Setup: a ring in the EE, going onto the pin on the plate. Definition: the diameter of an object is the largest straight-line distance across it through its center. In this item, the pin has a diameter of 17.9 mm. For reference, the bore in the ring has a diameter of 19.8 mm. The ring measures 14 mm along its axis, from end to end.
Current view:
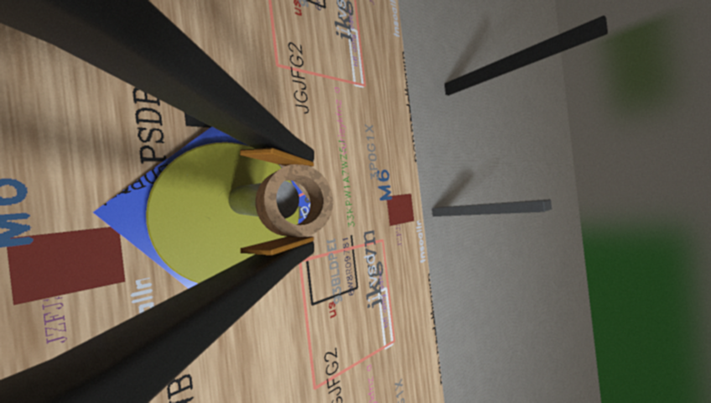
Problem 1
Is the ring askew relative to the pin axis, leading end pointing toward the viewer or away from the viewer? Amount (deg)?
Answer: 3.6° away
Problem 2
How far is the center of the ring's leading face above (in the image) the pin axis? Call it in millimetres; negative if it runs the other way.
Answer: -1.4
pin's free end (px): (281, 199)
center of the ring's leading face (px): (289, 203)
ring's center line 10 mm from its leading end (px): (297, 200)
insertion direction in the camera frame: [-0.59, 0.00, 0.81]
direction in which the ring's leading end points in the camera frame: [-0.54, 0.09, 0.84]
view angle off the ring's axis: 20.5°
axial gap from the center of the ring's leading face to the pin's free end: 8.2 mm
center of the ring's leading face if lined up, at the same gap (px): (288, 199)
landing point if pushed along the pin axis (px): (281, 202)
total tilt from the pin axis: 6.3°
